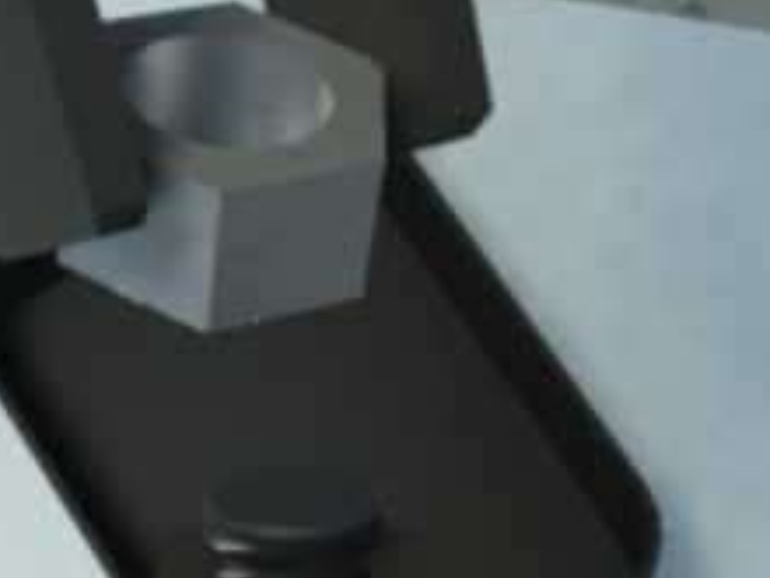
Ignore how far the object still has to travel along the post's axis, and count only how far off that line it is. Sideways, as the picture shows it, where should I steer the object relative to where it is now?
Further right
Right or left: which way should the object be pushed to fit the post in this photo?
It should be pushed to the right.
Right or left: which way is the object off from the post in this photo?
It's off to the left.
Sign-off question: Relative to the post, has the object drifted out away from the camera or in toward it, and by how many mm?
Out away from the camera, 11 mm
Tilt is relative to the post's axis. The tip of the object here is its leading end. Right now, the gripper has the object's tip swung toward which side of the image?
Left
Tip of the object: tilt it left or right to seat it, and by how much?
Right by 6°
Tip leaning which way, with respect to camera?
Away from the camera.
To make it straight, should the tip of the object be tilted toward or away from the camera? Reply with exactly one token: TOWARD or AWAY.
TOWARD
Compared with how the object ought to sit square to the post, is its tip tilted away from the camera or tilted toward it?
Away from the camera
